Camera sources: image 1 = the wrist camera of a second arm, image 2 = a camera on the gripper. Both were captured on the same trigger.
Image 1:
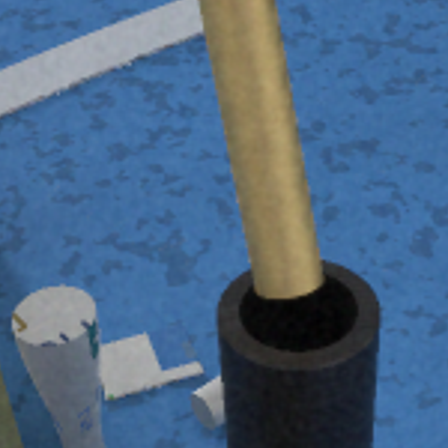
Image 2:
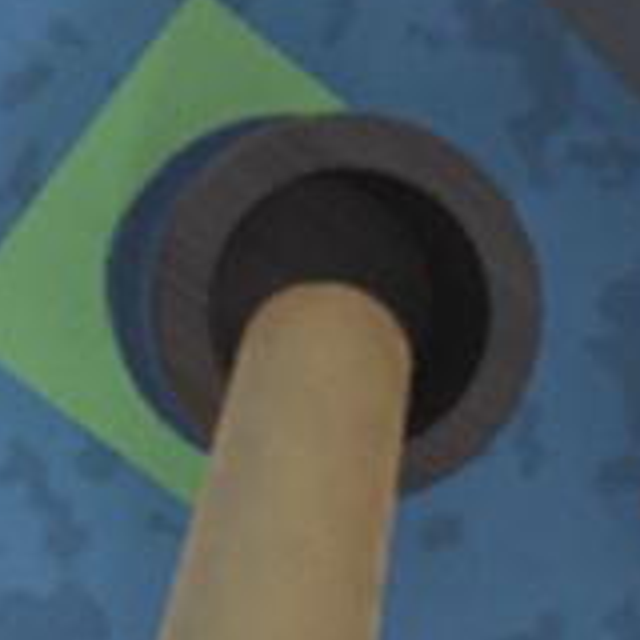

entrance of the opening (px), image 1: (298, 309)
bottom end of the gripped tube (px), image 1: (289, 284)
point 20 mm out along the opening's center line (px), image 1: (297, 208)
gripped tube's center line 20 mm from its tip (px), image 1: (267, 162)
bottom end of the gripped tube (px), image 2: (325, 362)
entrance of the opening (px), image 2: (350, 311)
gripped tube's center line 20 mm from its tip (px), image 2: (298, 496)
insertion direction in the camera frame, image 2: [-0.18, -0.16, 0.97]
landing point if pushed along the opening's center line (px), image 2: (322, 361)
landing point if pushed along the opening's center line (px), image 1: (289, 294)
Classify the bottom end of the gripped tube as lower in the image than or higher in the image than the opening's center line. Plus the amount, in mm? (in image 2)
3.2 mm lower
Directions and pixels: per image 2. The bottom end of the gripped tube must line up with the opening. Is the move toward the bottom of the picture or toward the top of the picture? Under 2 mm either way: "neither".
up
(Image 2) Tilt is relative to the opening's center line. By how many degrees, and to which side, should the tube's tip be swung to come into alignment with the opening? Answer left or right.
9.5 degrees, left
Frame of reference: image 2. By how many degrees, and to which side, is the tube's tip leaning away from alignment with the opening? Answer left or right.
9.5 degrees, right
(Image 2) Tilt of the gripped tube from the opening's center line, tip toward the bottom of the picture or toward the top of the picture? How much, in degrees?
19.3 degrees up
